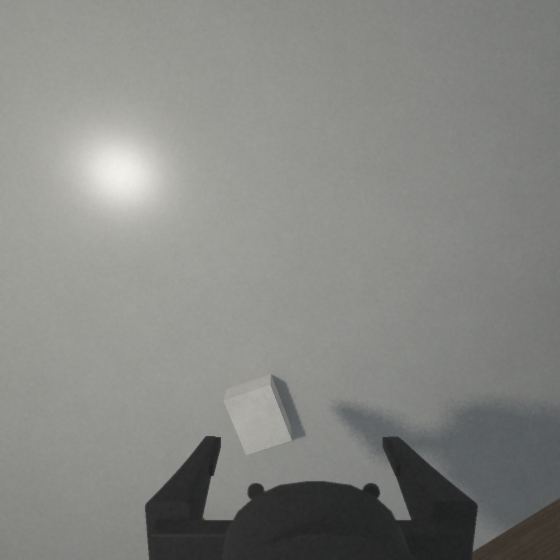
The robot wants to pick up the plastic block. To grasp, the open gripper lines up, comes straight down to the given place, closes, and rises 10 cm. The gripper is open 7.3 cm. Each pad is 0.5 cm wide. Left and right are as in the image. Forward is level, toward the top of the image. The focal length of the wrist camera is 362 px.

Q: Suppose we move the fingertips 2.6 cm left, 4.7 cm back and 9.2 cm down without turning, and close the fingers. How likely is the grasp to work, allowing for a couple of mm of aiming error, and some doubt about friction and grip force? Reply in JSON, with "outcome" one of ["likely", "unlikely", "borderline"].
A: {"outcome": "borderline"}

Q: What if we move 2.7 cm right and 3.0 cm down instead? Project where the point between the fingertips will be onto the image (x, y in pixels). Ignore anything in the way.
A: (349, 406)

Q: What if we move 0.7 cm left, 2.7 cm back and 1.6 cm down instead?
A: (285, 469)

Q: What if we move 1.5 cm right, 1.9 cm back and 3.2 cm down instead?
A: (325, 437)
